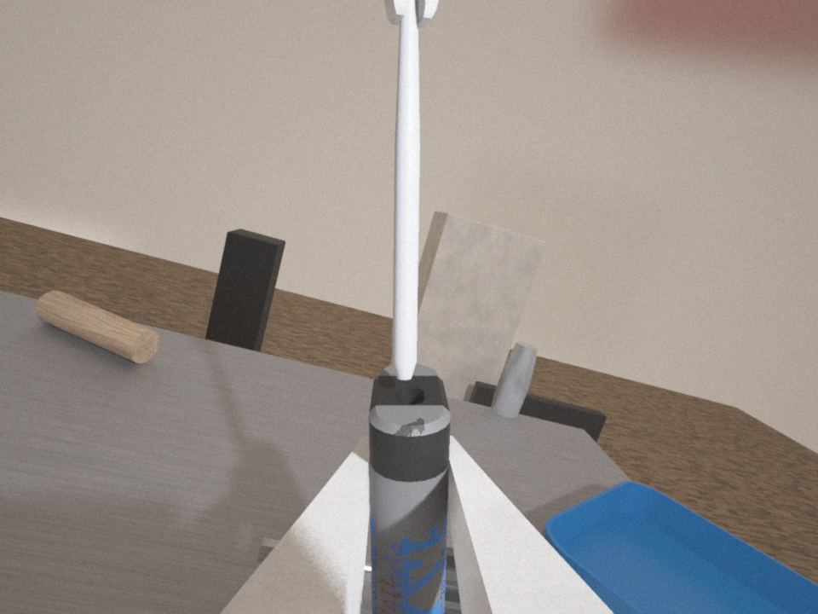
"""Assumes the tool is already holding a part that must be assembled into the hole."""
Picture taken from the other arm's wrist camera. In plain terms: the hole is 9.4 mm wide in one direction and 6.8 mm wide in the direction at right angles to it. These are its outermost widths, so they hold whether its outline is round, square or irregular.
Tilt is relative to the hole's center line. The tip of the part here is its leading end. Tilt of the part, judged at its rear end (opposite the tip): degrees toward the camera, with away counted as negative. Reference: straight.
-9°
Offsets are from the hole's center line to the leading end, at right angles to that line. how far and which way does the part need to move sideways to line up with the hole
1 mm right
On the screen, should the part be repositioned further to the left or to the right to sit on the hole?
It should be repositioned further to the right.
